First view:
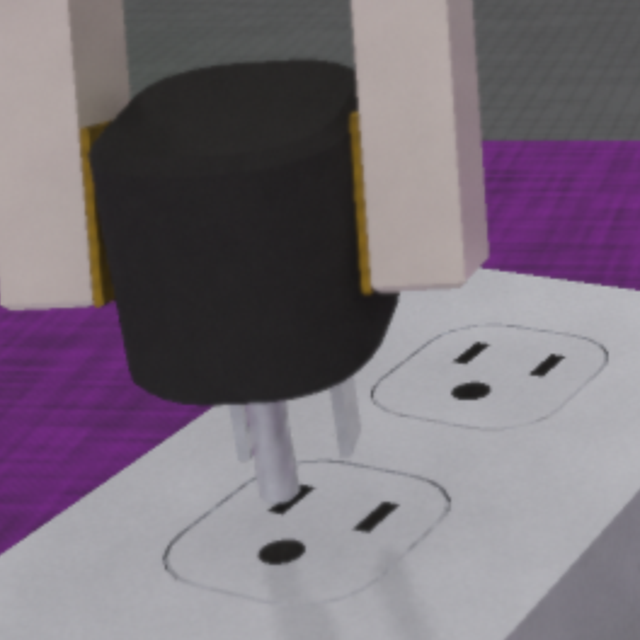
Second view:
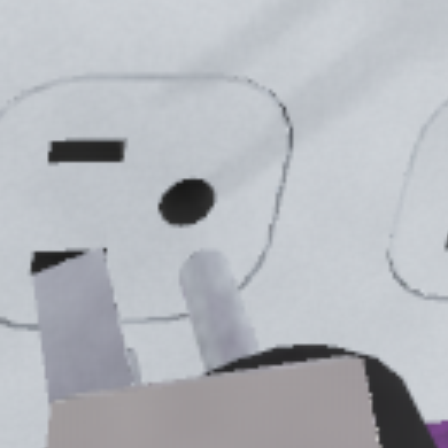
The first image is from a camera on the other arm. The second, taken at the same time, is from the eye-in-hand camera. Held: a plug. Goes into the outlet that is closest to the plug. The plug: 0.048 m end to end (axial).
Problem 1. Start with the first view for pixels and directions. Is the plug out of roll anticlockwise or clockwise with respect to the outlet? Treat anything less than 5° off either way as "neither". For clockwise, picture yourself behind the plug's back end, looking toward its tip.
Anticlockwise
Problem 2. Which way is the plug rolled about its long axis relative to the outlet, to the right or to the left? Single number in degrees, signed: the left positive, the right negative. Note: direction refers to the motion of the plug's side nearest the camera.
-22
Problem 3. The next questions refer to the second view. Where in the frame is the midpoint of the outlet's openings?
(129, 204)
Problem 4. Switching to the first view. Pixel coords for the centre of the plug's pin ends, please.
(291, 469)
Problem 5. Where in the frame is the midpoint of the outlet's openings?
(310, 527)
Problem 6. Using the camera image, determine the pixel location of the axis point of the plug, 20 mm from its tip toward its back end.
(268, 323)
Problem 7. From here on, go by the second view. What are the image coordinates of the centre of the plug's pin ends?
(140, 291)
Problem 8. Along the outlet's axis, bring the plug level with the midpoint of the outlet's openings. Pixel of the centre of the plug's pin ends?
(126, 220)
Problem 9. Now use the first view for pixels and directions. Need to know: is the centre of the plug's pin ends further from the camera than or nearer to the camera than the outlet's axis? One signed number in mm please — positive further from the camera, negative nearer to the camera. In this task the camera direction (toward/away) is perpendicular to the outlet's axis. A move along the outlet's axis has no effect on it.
1.2
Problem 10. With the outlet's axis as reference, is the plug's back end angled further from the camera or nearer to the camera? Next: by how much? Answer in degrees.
2° nearer
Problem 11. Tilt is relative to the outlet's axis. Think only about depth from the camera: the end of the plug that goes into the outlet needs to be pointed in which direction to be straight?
Toward the camera
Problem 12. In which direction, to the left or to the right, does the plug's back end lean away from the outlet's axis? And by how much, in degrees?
2° left
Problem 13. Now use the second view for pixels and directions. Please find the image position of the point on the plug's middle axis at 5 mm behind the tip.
(154, 344)
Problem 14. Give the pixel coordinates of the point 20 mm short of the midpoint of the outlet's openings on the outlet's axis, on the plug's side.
(173, 416)
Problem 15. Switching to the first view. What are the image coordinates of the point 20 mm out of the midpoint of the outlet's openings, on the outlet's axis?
(293, 381)
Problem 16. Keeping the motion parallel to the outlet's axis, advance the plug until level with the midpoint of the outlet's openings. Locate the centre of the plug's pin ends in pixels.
(298, 525)
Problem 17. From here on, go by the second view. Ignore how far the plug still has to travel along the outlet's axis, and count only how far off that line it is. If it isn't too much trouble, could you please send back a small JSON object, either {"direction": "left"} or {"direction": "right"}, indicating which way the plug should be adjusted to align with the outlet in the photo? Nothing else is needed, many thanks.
{"direction": "right"}
